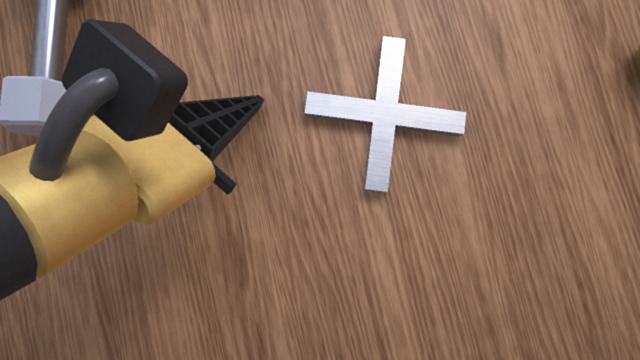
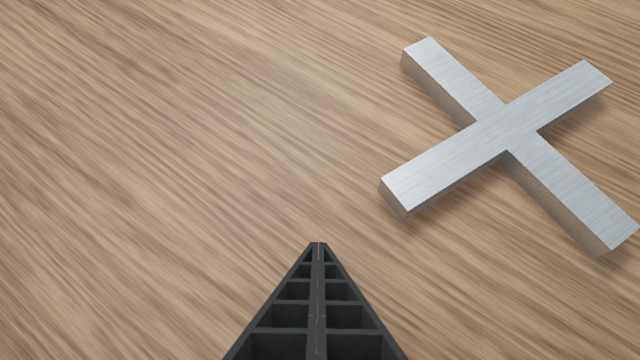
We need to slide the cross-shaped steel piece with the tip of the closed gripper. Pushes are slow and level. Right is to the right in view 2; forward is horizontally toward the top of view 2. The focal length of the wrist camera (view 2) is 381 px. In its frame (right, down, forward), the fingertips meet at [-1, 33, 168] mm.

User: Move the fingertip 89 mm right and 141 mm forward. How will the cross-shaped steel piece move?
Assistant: It slides, and turns clockwise by about 55° (seen from above).

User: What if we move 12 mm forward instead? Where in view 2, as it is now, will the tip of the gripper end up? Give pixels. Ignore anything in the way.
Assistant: [318, 230]
